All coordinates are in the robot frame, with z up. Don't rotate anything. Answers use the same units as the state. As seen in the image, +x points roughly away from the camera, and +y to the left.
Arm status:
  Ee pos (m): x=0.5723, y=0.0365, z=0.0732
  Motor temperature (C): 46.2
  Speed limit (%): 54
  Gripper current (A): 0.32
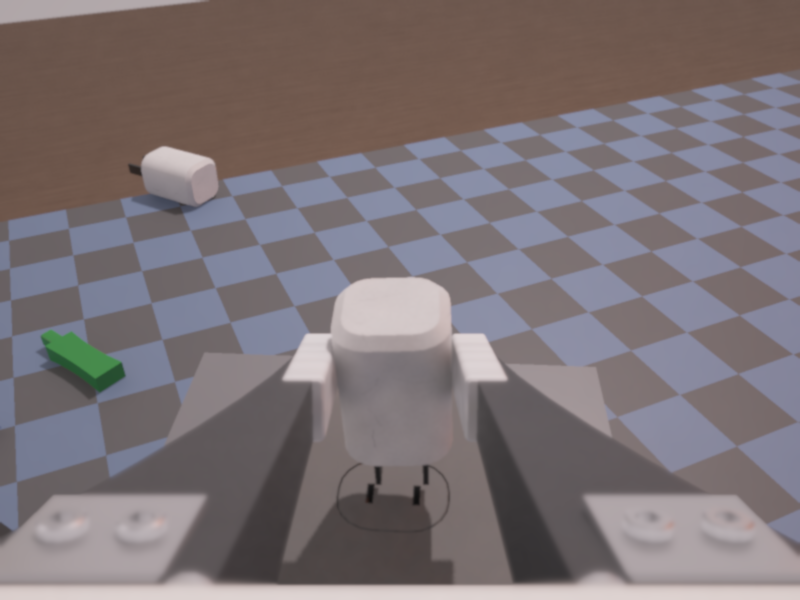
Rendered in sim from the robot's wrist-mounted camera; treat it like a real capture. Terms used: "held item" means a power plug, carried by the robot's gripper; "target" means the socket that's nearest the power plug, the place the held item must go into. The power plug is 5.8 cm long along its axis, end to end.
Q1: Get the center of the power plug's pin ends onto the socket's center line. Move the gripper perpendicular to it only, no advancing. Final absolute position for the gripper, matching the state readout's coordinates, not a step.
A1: x=0.5700, y=0.0389, z=0.0732
